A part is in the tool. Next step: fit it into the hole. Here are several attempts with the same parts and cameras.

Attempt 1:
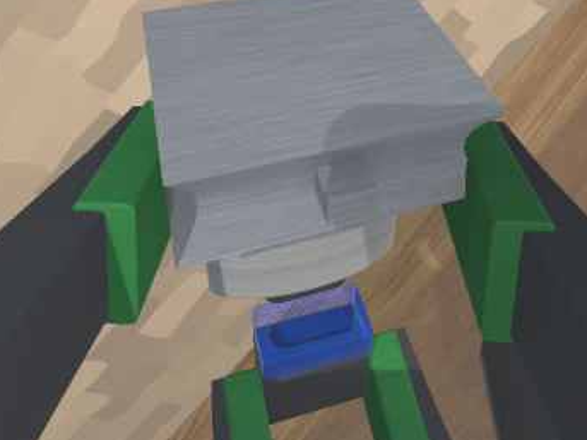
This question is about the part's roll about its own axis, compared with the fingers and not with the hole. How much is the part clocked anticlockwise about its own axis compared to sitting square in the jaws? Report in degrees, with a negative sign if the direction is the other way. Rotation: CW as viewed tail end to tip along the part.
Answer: 19

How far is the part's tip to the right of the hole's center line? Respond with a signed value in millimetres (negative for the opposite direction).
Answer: -2.2
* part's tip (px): (303,280)
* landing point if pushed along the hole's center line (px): (302,321)

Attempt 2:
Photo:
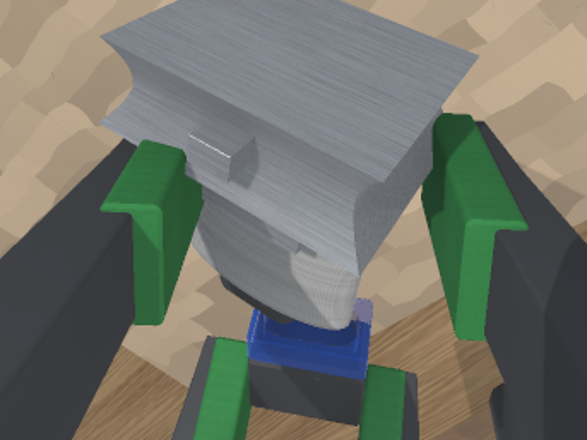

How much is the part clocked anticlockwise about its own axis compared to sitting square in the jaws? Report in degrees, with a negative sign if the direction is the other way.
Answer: -29

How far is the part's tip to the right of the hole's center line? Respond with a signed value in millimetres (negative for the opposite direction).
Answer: -11.1
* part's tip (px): (260,292)
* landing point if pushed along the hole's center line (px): (260,312)

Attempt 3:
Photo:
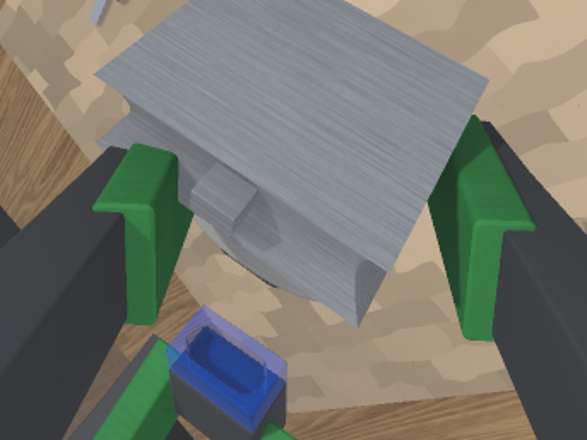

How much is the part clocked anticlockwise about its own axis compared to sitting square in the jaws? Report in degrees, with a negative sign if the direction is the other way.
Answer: -29

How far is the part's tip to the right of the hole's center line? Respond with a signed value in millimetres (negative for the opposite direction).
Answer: 8.0
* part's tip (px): (256,255)
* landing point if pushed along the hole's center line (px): (257,317)
